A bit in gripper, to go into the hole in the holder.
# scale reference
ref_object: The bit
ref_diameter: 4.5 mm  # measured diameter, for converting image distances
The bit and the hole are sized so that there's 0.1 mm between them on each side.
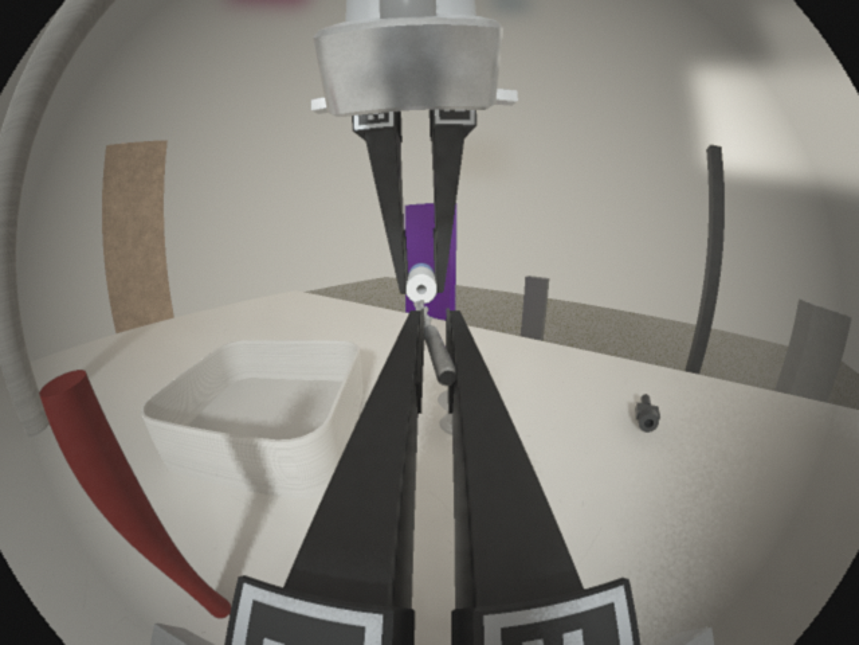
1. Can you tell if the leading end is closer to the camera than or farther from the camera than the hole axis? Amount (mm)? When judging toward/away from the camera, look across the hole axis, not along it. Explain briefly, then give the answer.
Leading end at (419, 302), hole at (421, 289)
Gap along the axis ≈ 13.9 mm
Pushed straight in, it lands at (419, 292)
Its miss has a component of 2.6 px farther from the camera
Scale that way ≈ 2.2 px/mm
Offset = 2.6 / 2.2 = 1.2 mm
Final answer: 1.2 mm farther
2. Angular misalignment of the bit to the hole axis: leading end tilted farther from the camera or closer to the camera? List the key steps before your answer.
Leading end at (419, 302)
50 mm back along its center line: (439, 356)
If it were straight, that would be at (418, 370)
The difference has a component of 13.6 px closer to the camera
At about 3.59 px/mm, that's 13.6 / 3.59 = 3.8 mm
Its back end leans asin(3.8 / 50) = 4° that way, so its leading end points farther from the camera
Final answer: farther
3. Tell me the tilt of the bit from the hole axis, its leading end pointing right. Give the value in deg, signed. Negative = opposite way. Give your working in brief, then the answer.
Leading end at (419, 302)
50 mm back along its center line: (439, 356)
If it were straight, that would be at (418, 370)
The difference has a component of 21.0 px right
At about 4.19 px/mm, that's 21.0 / 4.19 = 5.0 mm
Its back end leans asin(5.0 / 50) = 6° that way, so its leading end points left
Final answer: -6
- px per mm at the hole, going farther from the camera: 2.2
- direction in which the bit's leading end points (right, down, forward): [-0.13, -0.32, 0.94]
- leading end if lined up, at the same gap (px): (421, 299)
